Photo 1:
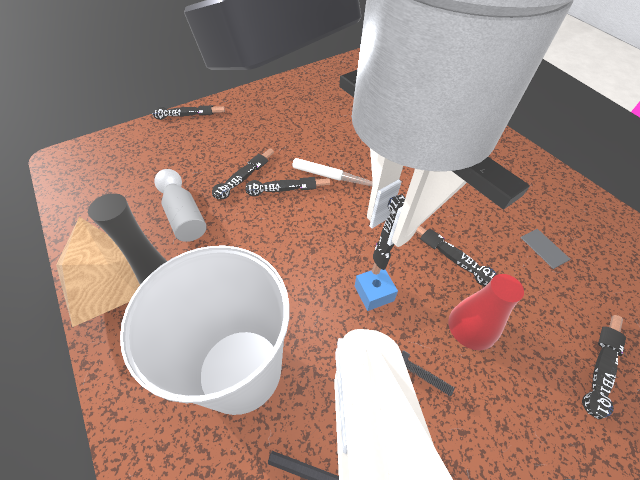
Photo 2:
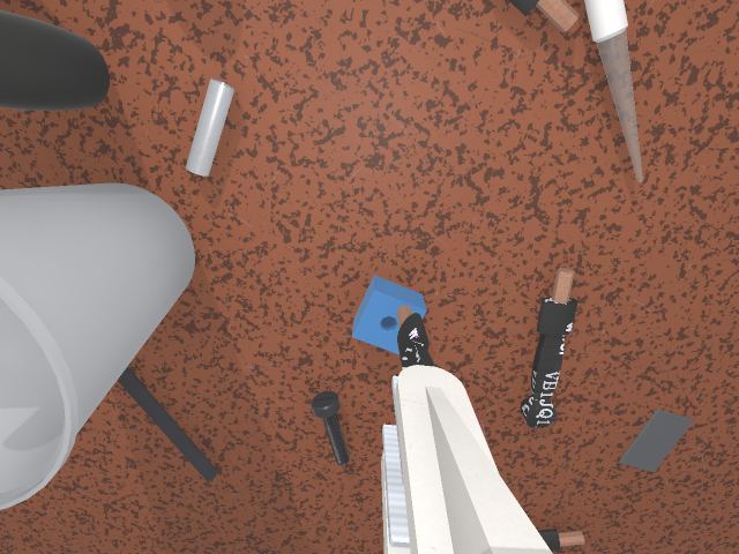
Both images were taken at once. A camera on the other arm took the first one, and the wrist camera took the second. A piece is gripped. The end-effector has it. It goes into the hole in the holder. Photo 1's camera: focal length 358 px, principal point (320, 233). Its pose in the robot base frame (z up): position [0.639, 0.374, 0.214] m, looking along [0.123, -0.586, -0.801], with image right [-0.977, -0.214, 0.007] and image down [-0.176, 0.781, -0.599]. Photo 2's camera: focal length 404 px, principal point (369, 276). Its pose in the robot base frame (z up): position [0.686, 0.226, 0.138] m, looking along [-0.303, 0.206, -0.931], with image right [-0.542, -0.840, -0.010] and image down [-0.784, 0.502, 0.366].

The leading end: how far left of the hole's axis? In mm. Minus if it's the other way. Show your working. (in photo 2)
Leading end at (404, 312), hole at (388, 324)
Gap along the axis ≈ 2.0 mm
Pushed straight in, it lands at (404, 309)
Its miss has a component of 17.0 px right
Scale that way ≈ 2.92 px/mm
Offset = 17.0 / 2.92 = 5.8 mm
Answer: -5.8
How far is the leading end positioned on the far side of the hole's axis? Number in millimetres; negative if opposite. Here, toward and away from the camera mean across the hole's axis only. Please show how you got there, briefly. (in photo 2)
Photo 2: leading end at (404, 312), hole at (388, 324)
Photo 1: leading end at (375, 271), hole at (376, 283)
Let g be the gap along the axis, d the offset away from photo 2's camera, and s the offset to the right in photo 2
s ≈ 5.8 mm
In photo 2 it looks -3.6 mm out along the axis: 0.47 g + 0.88 d - 0.04 s = -3.6
In photo 1 it looks 7.2 mm out along the axis: 0.5 g - 0.29 d + 0.82 s = 7.2
Solving: g = 2.0 mm, d = -4.9 mm
Answer: -4.9
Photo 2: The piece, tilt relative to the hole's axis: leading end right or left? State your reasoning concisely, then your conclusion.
Leading end at (404, 312)
20 mm back along its center line: (412, 345)
If it were straight, that would be at (409, 342)
The difference has a component of 3.0 px right
At about 3.46 px/mm, that's 3.0 / 3.46 = 0.9 mm
Its rear end leans asin(0.9 / 20) = 3° that way, so its leading end points left
Answer: Left
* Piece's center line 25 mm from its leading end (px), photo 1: (383, 249)
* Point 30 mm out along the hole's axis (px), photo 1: (383, 257)
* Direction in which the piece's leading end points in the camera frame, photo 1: [-0.07, 0.60, 0.80]
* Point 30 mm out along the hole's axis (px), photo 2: (392, 375)
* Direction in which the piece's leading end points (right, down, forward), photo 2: [-0.04, -0.40, 0.91]
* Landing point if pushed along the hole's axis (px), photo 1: (375, 272)
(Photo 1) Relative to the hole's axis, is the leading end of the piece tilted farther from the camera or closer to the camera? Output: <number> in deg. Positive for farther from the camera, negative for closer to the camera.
-1
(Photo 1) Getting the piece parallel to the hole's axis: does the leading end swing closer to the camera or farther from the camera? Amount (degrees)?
1 deg farther
